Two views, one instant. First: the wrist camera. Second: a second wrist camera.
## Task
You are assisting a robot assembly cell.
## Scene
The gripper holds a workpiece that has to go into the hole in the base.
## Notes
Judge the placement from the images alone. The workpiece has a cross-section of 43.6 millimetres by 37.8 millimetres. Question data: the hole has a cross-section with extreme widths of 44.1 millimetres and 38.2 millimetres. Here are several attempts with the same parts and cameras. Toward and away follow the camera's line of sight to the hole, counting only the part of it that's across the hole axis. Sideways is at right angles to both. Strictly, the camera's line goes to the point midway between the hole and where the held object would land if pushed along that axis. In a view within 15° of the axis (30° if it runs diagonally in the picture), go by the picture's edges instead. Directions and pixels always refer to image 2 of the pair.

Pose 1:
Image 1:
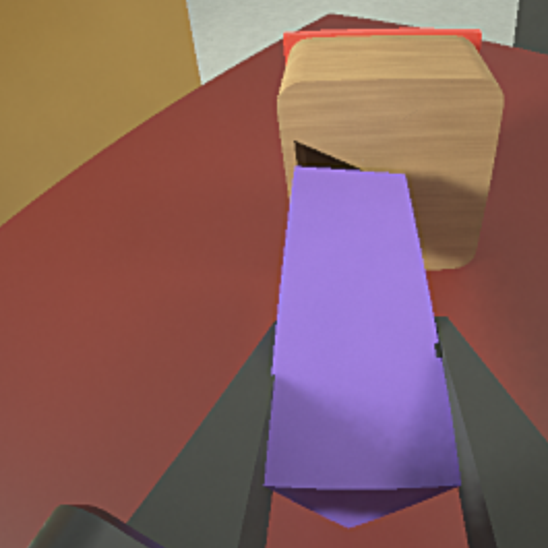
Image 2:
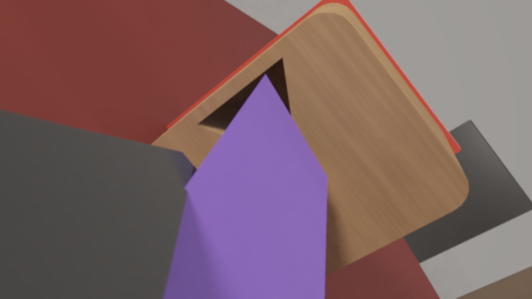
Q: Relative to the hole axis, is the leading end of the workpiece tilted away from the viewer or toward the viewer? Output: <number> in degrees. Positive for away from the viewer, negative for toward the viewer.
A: 2

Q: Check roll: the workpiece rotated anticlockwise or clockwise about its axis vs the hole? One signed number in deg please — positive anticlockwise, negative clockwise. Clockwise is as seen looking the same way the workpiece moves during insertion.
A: 22

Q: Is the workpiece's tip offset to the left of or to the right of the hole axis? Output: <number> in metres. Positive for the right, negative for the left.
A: 0.0074

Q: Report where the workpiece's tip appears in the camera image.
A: (267, 142)

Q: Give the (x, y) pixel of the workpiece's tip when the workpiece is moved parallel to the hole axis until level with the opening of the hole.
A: (271, 133)

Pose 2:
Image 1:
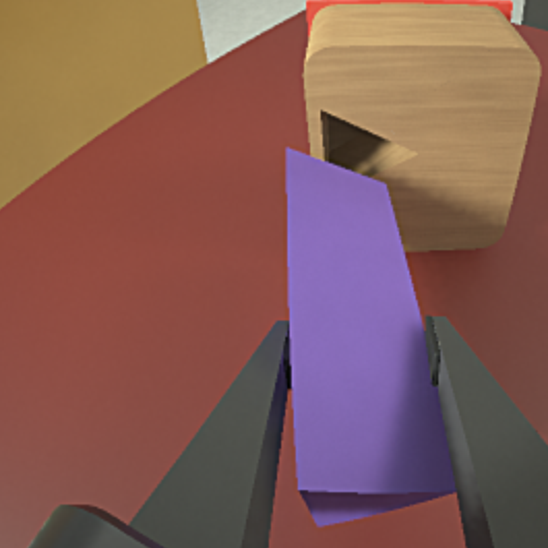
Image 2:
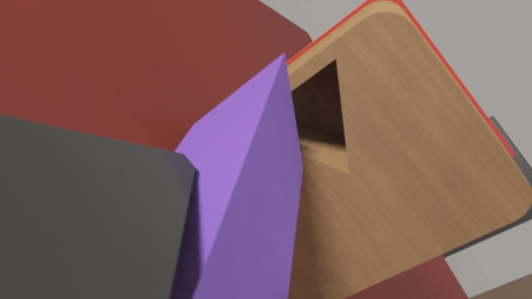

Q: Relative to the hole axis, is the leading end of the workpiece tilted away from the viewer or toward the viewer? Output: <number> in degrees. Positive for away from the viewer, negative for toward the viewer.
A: -1

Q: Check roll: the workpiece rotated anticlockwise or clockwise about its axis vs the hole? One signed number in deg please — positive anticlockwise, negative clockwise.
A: 0

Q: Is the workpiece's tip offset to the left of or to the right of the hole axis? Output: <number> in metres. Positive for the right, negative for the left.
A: -0.0161

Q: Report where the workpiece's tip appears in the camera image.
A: (259, 116)

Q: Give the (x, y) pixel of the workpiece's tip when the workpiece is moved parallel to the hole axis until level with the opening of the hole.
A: (264, 109)

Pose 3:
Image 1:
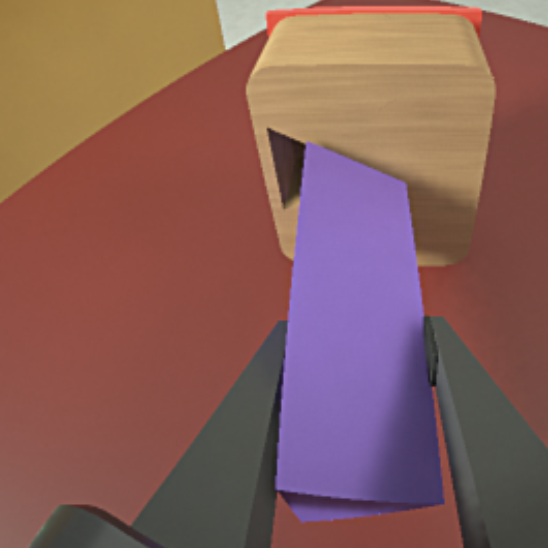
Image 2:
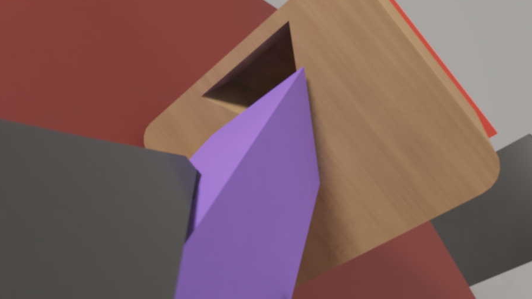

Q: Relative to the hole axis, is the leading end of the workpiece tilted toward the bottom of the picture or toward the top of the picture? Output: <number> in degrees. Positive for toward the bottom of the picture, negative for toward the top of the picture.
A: -2

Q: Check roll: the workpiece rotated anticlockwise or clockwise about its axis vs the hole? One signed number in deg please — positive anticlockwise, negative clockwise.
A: -1

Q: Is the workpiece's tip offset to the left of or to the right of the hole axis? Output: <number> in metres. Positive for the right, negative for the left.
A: 0.0059

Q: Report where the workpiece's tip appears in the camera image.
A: (277, 129)

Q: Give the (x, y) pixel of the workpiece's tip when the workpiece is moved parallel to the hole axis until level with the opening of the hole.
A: (278, 128)

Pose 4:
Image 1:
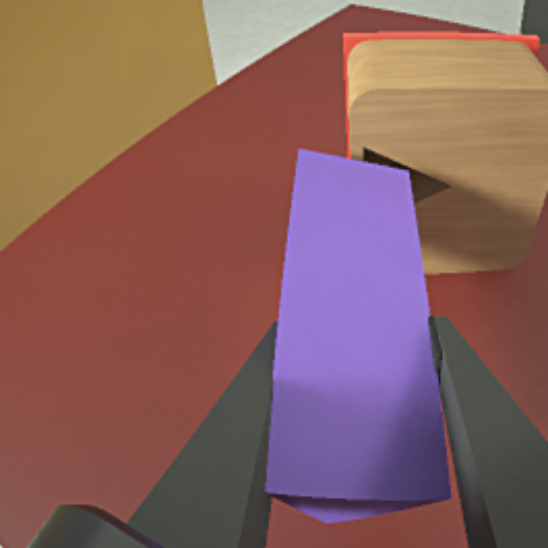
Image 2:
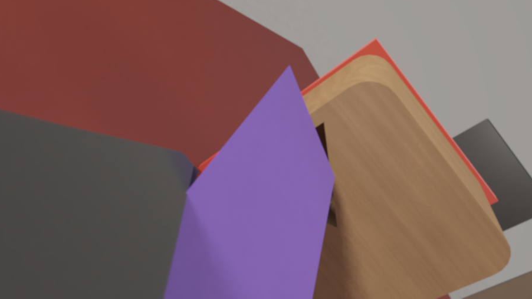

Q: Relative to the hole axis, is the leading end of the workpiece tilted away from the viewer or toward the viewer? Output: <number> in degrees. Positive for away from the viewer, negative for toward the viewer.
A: 0

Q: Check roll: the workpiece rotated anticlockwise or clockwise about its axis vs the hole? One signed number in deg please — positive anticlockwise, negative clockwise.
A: 14

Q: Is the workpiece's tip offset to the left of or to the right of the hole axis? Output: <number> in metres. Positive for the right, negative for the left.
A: -0.0123

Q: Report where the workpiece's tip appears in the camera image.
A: (279, 133)

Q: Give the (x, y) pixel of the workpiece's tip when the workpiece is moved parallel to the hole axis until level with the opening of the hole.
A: (283, 127)
